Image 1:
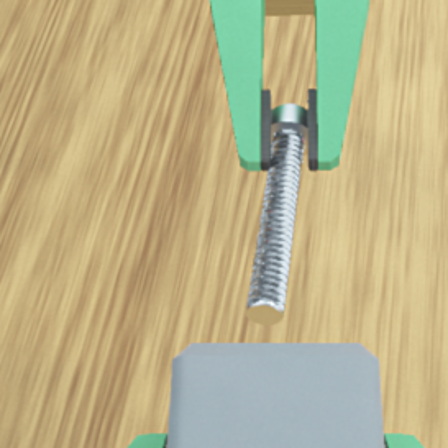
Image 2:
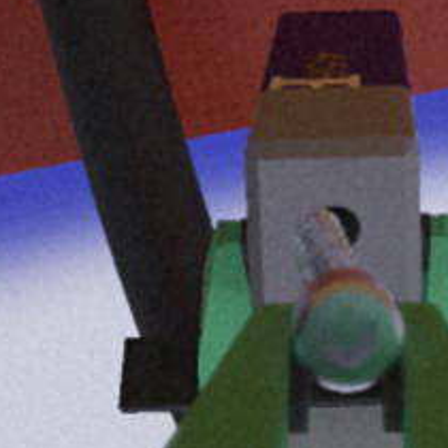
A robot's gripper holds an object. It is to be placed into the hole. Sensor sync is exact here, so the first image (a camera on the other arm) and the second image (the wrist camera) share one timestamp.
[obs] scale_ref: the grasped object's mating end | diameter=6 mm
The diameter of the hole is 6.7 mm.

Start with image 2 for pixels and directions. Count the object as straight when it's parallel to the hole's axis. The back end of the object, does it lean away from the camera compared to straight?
No
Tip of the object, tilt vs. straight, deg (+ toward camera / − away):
-15°
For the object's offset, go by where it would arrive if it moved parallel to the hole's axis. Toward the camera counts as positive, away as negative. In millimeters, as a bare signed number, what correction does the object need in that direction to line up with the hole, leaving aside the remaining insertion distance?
-5.6
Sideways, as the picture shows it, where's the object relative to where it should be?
Too far left
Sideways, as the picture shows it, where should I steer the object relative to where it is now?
Further right
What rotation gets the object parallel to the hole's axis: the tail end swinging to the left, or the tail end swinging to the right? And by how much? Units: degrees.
Left, 5 deg
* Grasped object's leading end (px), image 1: (264, 315)
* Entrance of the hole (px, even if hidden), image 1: (277, 386)
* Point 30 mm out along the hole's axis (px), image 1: (277, 190)
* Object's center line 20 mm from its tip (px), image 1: (278, 213)
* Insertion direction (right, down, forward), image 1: [0.00, 0.88, -0.48]
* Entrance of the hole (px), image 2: (335, 228)
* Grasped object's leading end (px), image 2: (316, 231)
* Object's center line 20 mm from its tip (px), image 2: (329, 271)
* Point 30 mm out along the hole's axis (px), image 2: (330, 356)
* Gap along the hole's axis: 12.2 mm
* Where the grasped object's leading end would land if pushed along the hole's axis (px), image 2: (319, 189)
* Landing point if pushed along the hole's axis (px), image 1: (263, 397)
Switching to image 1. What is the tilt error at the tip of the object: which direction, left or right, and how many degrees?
Left, 6°
